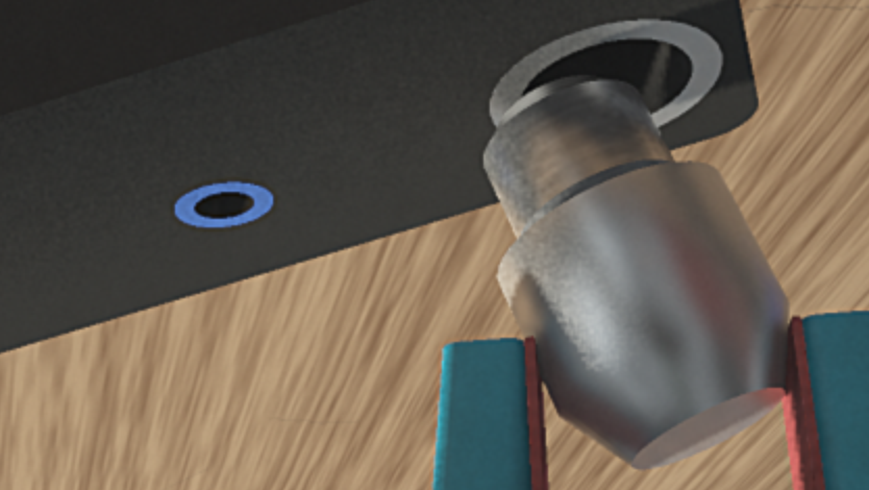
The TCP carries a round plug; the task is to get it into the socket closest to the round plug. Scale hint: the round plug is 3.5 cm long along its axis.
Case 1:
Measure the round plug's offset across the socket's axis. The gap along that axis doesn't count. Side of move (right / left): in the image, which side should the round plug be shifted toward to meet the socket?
Right

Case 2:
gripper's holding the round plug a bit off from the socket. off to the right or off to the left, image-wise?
to the left

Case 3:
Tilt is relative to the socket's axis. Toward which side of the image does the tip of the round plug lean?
Left

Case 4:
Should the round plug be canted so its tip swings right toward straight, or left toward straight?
Right
